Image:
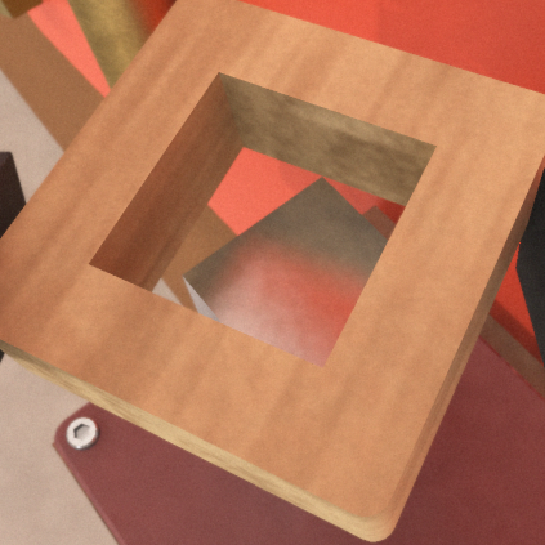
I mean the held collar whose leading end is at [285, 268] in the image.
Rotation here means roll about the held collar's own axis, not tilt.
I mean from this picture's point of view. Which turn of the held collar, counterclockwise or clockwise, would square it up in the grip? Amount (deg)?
Counterclockwise, 26°
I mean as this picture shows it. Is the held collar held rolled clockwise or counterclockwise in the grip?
Clockwise
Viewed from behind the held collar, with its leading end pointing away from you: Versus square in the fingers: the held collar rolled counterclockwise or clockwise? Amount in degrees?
Clockwise, 26°
